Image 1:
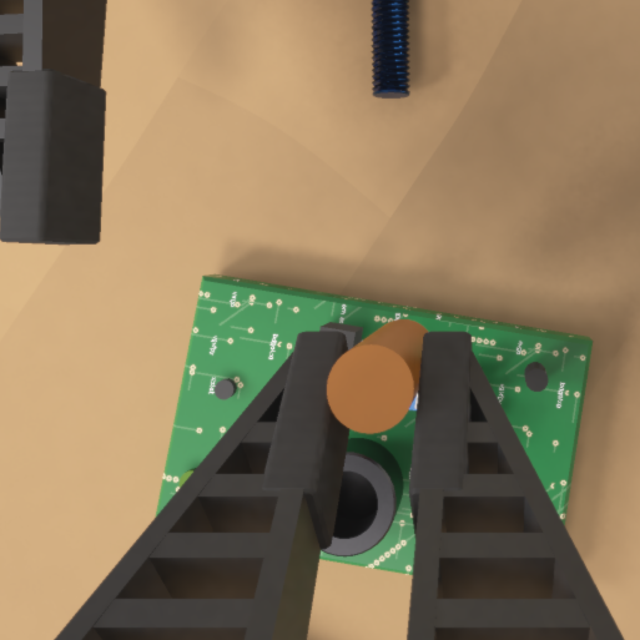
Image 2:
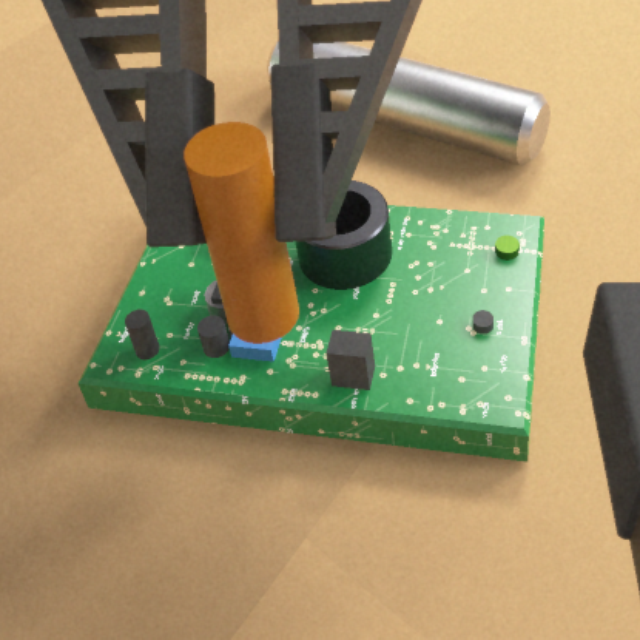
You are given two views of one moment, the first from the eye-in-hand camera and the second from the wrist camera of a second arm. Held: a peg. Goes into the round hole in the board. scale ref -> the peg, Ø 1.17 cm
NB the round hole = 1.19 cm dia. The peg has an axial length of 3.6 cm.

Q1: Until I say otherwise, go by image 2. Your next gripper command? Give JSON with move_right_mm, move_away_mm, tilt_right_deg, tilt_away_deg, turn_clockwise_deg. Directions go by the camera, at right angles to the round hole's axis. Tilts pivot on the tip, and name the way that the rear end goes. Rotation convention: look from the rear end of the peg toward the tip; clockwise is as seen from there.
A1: {"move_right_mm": 16.1, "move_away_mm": 24.6, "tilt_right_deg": 0, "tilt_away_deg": 0, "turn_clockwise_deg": 0}

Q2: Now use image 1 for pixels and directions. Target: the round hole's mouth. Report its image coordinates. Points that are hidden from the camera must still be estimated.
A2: (345, 504)

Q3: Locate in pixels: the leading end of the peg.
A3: (402, 352)

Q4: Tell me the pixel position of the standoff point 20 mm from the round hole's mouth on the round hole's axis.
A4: (320, 545)

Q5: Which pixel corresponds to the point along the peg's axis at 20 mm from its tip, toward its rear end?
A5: (386, 370)

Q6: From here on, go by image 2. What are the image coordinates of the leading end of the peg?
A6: (263, 314)

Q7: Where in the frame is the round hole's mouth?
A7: (339, 211)

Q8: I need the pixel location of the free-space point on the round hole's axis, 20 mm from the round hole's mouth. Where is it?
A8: (327, 130)

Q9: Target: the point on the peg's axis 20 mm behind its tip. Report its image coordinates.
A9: (243, 228)

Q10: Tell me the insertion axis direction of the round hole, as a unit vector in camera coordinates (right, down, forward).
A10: [0.08, 0.79, 0.60]

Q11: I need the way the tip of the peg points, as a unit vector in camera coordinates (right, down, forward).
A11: [0.08, 0.79, 0.60]

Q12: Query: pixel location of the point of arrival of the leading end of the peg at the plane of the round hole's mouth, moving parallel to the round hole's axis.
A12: (267, 332)

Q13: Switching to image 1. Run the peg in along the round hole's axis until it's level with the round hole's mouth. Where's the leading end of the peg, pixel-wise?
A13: (405, 349)

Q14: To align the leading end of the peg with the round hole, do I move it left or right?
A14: left

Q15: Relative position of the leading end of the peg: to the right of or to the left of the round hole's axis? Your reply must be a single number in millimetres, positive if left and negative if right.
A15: -10.6
